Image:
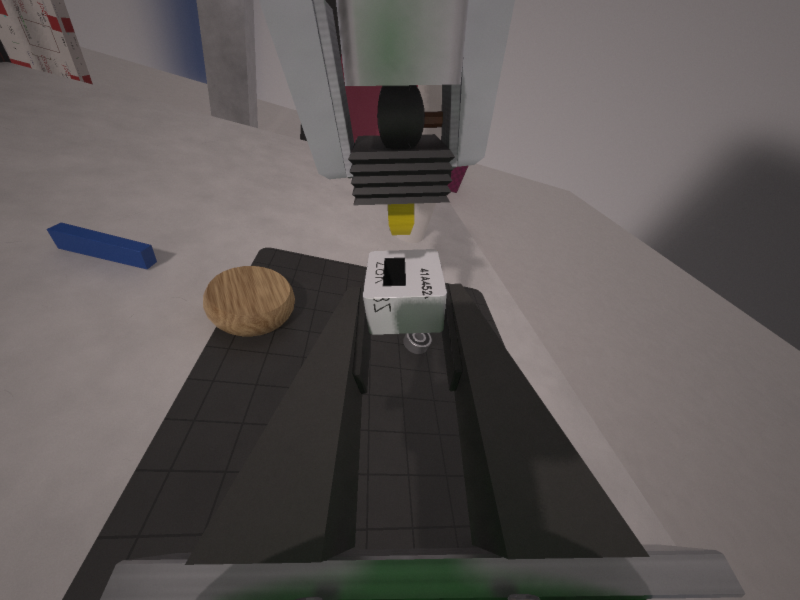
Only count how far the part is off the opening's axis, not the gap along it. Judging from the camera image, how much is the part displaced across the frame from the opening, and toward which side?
2.4 mm toward the right
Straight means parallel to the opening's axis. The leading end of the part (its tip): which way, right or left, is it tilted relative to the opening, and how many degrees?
Left, 2°
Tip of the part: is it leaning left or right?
Left.
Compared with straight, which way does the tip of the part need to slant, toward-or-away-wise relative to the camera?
Away from the camera
